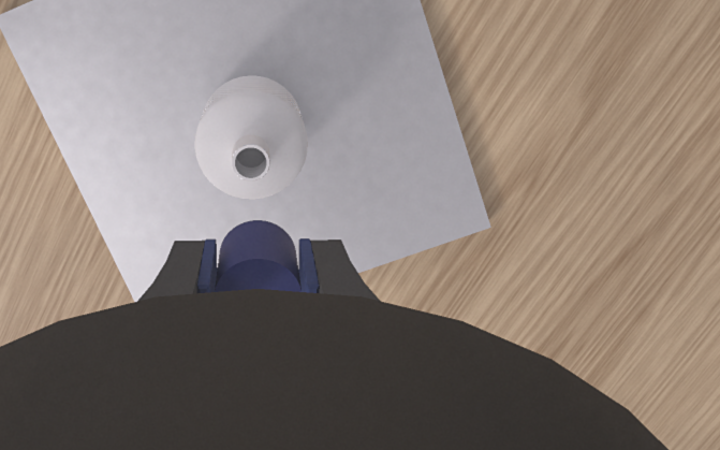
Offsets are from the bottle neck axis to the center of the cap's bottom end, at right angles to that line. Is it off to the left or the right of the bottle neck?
right
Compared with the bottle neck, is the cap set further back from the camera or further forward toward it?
Further back
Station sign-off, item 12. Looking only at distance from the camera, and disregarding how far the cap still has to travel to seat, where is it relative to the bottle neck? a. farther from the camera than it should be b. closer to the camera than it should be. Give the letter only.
a
